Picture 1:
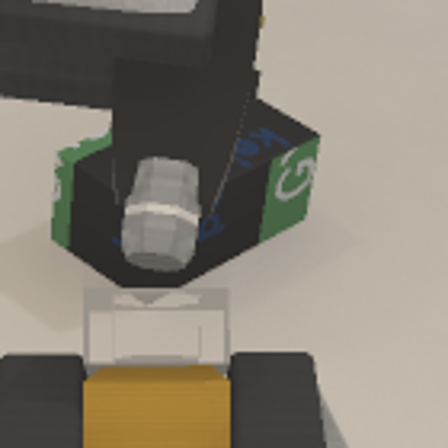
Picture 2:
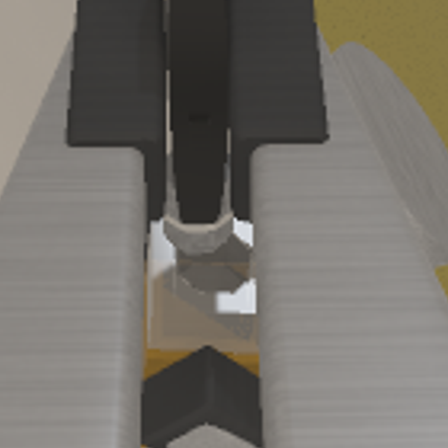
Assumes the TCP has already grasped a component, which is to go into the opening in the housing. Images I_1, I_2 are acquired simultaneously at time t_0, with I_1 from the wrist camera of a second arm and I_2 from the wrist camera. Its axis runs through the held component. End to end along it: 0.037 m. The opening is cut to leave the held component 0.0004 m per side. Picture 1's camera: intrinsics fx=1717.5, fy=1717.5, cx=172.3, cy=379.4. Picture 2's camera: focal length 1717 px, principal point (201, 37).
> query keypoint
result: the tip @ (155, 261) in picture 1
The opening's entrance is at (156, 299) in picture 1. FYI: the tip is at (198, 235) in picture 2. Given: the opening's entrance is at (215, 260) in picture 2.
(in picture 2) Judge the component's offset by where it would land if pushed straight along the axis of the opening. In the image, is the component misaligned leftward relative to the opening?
Yes

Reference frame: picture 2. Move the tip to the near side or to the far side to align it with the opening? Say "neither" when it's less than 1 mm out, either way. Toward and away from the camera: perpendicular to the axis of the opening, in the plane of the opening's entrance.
neither

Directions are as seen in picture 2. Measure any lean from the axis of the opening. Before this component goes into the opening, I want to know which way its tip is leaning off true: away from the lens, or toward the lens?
Toward the lens

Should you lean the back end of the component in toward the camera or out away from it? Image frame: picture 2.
toward

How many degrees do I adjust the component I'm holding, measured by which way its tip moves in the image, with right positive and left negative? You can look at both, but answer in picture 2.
-7°

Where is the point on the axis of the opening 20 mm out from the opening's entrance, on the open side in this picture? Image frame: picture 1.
(154, 66)

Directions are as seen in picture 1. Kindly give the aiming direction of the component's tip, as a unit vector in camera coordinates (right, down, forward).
[-0.14, 0.97, -0.22]

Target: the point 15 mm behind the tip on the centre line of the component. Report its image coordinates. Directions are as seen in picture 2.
(196, 105)

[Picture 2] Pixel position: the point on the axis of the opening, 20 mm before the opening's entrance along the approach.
(239, 111)

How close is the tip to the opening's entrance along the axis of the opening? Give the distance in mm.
3.6 mm

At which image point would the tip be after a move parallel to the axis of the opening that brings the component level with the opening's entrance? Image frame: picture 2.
(194, 260)

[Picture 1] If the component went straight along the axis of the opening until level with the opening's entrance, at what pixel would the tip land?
(155, 303)

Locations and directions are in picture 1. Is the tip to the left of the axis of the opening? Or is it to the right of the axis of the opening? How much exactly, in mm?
0.1 mm left

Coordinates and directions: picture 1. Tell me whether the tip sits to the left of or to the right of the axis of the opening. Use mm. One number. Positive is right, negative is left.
-0.1
